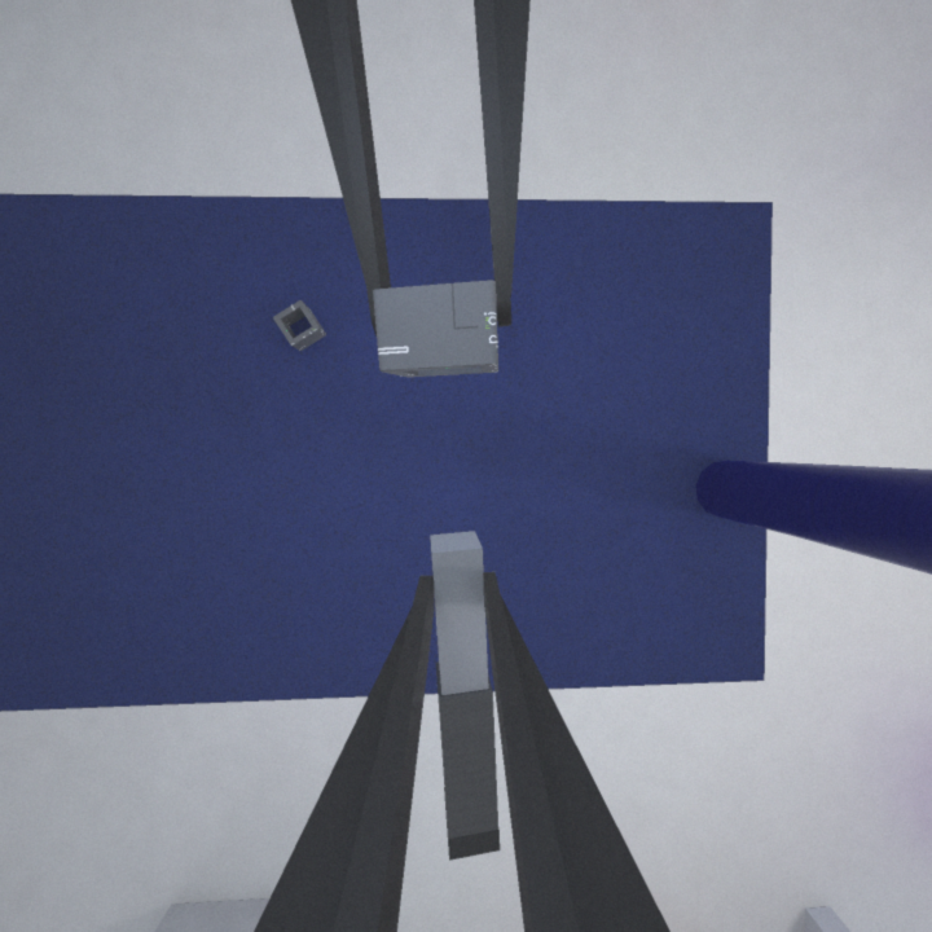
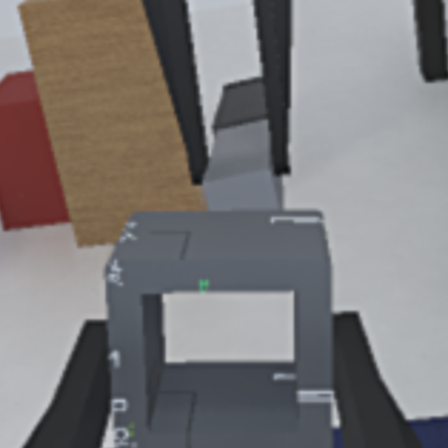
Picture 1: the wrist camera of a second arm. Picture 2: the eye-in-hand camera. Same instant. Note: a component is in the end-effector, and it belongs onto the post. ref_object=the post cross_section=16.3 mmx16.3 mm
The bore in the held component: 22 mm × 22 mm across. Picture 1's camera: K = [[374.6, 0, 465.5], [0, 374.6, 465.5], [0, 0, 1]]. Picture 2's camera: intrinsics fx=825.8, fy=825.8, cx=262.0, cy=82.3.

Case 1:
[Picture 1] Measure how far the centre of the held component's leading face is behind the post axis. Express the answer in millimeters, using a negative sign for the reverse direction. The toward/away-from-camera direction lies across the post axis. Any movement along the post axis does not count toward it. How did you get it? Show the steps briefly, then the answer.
Picture 1: leading end at (445, 371), post at (454, 541)
Picture 2: leading end at (228, 301), post at (243, 208)
Let g be the gap along the axis, d the offset away from picture 1's camera, and s the offset to the right in picture 1
s ≈ 0.2 mm
In picture 1 it looks 51.1 mm out along the axis: 0.93 g + 0.37 d = 51.1
In picture 2 it looks 15.7 mm out along the axis: 0.33 g + 0.91 d + 0.24 s = 15.7
Solving: g = 56.2 mm, d = -3.2 mm
Answer: -3.2

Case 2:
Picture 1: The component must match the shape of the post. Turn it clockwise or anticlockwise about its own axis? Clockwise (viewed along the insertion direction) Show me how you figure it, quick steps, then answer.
Across its leading end, its midline runs from (394, 374) to (498, 368)
Matched to the post, that would run from (392, 374) to (497, 369)
So it's rolled about 12° clockwise
Answer: Anticlockwise

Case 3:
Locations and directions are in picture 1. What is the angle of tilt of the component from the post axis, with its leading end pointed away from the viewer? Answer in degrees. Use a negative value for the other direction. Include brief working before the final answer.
If it were straight, the component would be seen about 94° from end-on
It's seen about 94° from end-on
Its rear end leans 94 - 94 = 0°
Answer: 0
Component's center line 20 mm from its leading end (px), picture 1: (441, 302)
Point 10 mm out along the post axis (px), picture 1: (453, 513)
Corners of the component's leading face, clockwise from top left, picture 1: (378, 371), (498, 364), (498, 372), (407, 377)
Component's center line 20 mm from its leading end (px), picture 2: (221, 362)
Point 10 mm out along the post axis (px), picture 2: (242, 222)
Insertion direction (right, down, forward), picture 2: [0.01, -0.18, 0.98]
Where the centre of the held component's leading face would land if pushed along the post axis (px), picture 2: (240, 195)
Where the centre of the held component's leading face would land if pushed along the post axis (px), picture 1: (455, 544)

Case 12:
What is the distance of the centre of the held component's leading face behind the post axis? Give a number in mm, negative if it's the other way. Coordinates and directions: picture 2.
-3.0

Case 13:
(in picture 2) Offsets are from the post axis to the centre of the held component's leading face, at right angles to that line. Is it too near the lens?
Yes
